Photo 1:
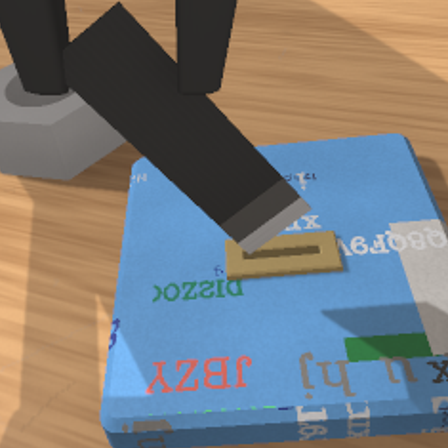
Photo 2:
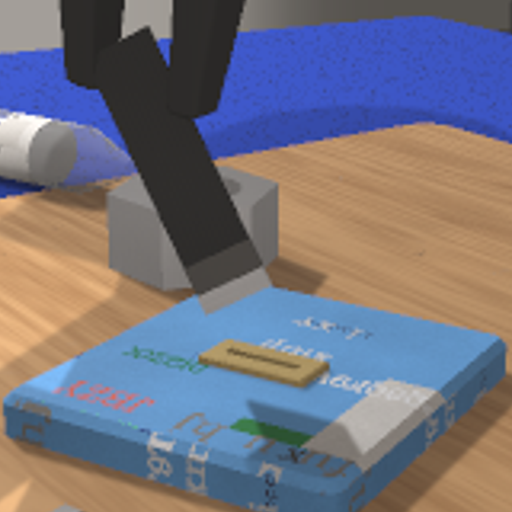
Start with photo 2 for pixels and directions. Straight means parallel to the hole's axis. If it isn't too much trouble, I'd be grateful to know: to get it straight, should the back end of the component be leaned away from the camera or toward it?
Toward
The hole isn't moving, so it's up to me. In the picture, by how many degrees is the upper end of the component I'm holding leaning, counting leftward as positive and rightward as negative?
25°
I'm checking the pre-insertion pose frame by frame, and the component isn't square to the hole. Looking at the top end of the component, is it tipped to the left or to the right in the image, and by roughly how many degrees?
To the left, about 25°
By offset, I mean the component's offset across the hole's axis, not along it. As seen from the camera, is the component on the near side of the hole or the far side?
near
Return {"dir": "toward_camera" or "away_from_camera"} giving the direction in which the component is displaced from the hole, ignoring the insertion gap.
{"dir": "toward_camera"}
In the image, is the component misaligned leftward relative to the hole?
Yes
